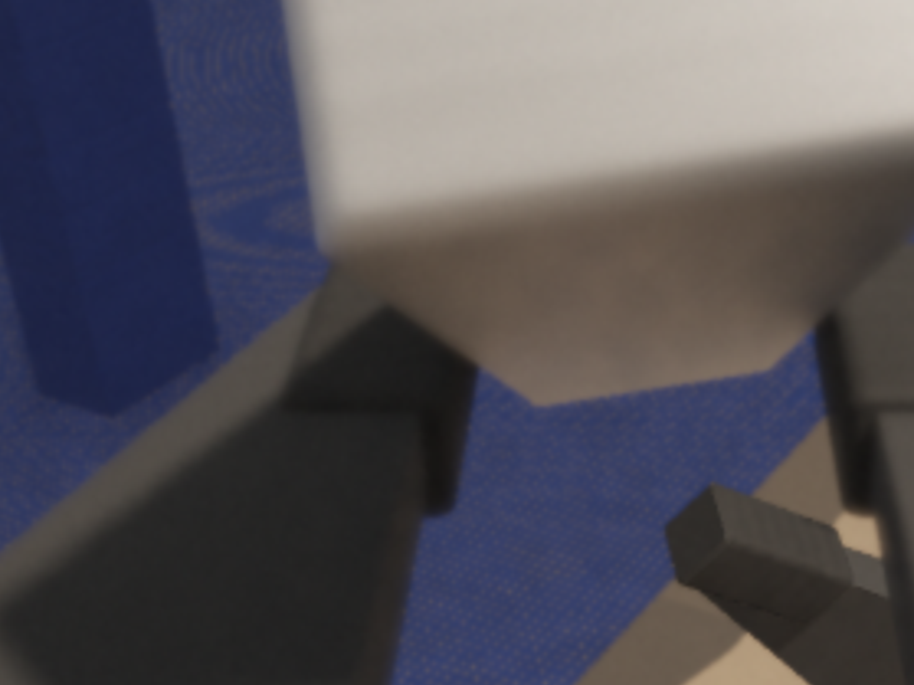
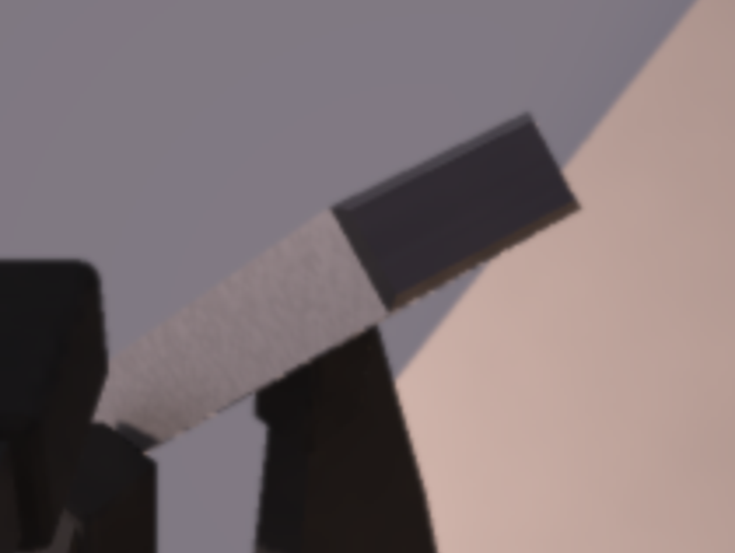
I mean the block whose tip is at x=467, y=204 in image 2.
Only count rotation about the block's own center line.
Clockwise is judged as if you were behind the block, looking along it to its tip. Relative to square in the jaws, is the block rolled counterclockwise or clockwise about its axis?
Counterclockwise
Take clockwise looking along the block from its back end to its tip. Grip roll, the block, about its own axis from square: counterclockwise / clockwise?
Counterclockwise
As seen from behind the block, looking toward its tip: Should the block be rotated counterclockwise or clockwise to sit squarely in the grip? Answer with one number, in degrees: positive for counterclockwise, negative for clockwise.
-9
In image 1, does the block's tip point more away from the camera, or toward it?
Away
